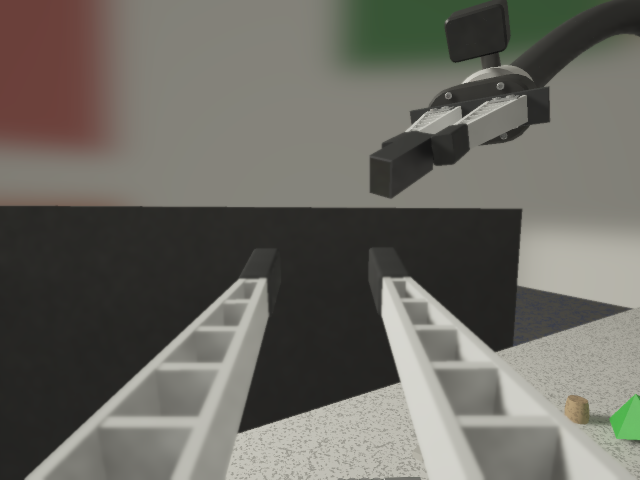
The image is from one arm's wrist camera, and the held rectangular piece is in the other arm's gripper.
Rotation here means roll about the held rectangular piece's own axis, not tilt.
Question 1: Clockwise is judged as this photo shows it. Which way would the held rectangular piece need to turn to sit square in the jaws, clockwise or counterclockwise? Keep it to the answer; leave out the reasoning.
counterclockwise
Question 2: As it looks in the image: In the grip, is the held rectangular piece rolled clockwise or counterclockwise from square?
clockwise
